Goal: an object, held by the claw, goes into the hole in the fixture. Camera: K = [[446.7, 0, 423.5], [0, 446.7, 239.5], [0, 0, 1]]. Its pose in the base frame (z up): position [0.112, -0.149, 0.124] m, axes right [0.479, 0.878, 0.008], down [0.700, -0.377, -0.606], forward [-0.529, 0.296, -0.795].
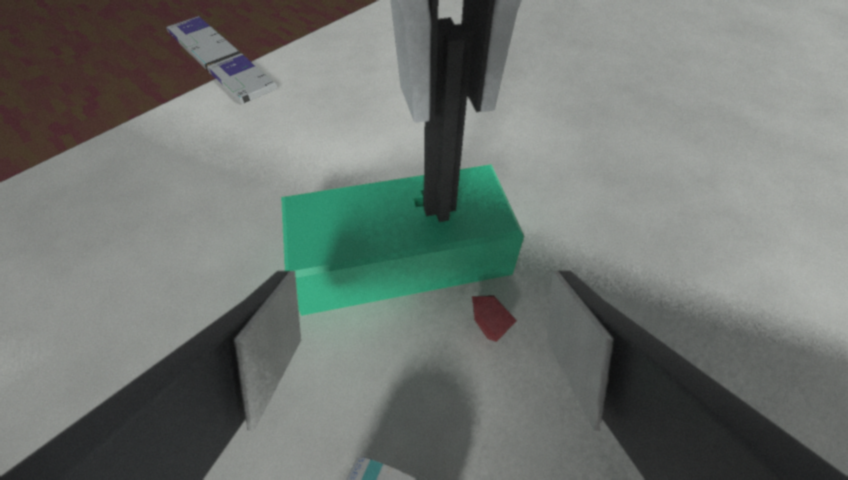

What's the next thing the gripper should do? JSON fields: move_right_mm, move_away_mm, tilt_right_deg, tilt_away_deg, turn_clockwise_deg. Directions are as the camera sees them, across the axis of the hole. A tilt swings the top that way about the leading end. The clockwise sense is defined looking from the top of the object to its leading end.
{"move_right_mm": -4.0, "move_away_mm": 7.3, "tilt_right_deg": 0, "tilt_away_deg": 0, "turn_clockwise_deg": 2}
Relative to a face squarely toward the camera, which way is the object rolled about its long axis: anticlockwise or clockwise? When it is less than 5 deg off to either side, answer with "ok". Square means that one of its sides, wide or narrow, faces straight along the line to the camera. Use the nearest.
anticlockwise
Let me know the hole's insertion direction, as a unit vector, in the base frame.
[0.00, 0.00, -1.00]
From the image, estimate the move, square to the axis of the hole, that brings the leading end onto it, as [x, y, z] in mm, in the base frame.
[-8.3, 0.4, 0.0]
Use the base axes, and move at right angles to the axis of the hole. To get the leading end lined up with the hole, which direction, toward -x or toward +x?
-x
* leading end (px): (439, 209)
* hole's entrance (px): (430, 199)
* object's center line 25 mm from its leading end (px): (442, 163)
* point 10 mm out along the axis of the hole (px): (430, 182)
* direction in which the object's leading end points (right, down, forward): [-0.01, 0.61, 0.80]
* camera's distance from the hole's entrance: 18.4 cm
